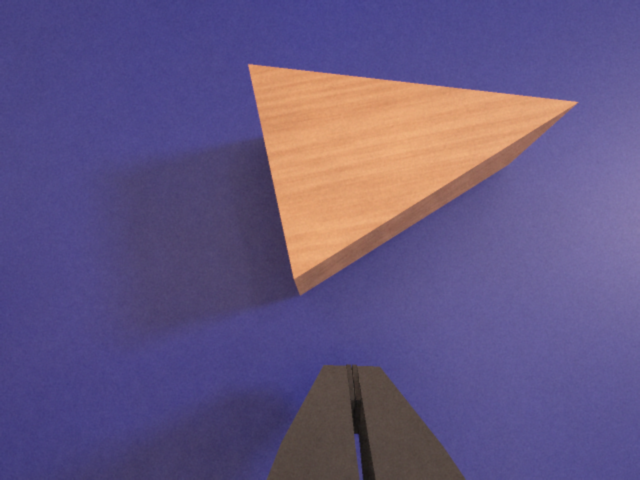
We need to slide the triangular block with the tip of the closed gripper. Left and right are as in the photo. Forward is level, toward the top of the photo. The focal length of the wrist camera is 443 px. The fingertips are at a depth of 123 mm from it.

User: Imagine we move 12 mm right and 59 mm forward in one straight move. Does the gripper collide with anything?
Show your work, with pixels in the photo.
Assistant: Path of the gripper's tip: [350, 380] to [388, 178]
Height above the table: 19 mm to 19 mm
After 31 mm, a finger hits the triangular block at [346, 256].
Answer: Yes.
